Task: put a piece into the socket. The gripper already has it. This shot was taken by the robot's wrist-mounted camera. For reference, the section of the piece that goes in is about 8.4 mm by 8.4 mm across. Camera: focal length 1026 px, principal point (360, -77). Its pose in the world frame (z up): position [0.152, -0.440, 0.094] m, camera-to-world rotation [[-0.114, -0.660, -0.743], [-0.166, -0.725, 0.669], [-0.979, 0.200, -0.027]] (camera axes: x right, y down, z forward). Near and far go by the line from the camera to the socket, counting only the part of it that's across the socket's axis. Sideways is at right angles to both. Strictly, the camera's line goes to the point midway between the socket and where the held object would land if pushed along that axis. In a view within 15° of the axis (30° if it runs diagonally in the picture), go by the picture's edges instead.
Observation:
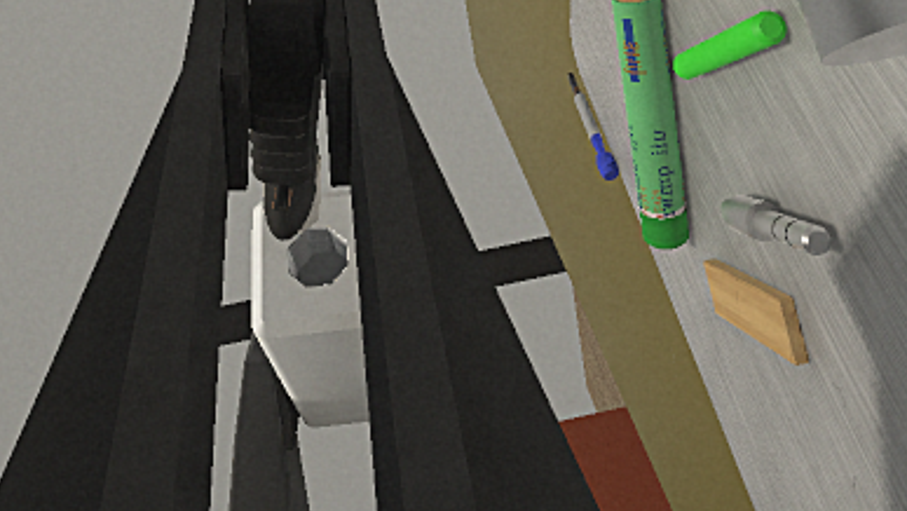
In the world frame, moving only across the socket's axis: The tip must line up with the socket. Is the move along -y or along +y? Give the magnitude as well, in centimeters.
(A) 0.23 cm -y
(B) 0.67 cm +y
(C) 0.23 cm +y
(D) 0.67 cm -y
A
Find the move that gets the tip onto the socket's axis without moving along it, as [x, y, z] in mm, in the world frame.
[0.0, -2.3, -1.6]
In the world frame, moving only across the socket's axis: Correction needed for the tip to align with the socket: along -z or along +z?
-z
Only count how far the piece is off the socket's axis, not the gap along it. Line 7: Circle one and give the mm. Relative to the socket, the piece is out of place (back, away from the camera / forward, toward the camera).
Back, away from the camera, 2.6 mm
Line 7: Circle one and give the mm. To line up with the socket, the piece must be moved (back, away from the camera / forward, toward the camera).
Forward, toward the camera, 2.6 mm
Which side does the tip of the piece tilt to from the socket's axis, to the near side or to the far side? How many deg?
Near side, 2 deg
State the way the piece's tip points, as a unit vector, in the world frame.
[-0.98, -0.08, 0.16]
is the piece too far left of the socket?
yes
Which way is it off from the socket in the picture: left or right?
Left
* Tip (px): (292, 210)
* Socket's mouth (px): (317, 256)
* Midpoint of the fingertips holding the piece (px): (286, 12)
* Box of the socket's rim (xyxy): [288, 227, 347, 286]
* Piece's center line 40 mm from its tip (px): (287, 41)
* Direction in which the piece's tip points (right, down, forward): [-0.03, 0.74, 0.68]
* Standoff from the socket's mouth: 1.30 cm
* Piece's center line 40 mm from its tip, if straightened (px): (238, 68)
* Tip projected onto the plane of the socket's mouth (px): (306, 245)
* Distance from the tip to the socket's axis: 0.28 cm
